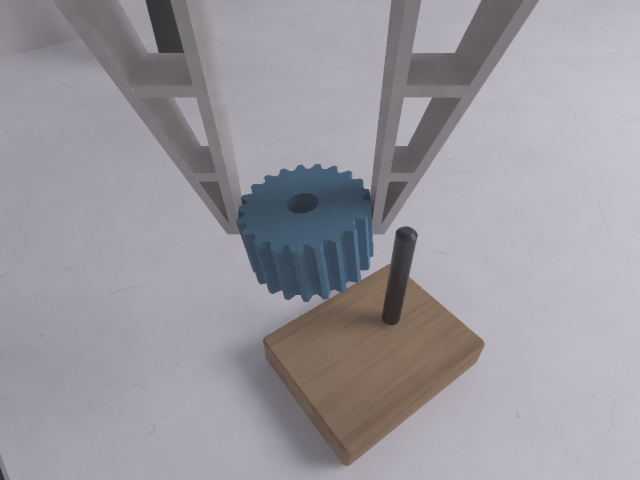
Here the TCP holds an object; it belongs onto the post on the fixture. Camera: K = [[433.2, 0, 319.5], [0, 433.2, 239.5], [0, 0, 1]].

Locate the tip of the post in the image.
(407, 230)
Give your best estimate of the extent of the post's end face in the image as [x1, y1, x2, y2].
[401, 226, 413, 234]
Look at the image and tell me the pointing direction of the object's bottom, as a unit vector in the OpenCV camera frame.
[0.12, 0.71, 0.69]
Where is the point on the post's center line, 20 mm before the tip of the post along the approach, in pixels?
(415, 186)
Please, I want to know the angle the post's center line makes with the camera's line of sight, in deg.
48°
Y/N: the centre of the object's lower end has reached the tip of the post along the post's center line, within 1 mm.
No
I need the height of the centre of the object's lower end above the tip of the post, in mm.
13.8 mm
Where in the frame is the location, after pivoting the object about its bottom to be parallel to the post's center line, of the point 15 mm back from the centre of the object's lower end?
(311, 216)
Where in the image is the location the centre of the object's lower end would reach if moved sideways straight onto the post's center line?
(412, 201)
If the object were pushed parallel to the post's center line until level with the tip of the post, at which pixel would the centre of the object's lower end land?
(312, 282)
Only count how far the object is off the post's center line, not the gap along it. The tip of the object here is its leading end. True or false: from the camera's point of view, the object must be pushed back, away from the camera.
True
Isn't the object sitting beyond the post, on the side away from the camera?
No
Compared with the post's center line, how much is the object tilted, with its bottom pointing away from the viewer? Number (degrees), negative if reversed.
1
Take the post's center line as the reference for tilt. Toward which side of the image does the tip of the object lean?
Right
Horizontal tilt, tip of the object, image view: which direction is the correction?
Left
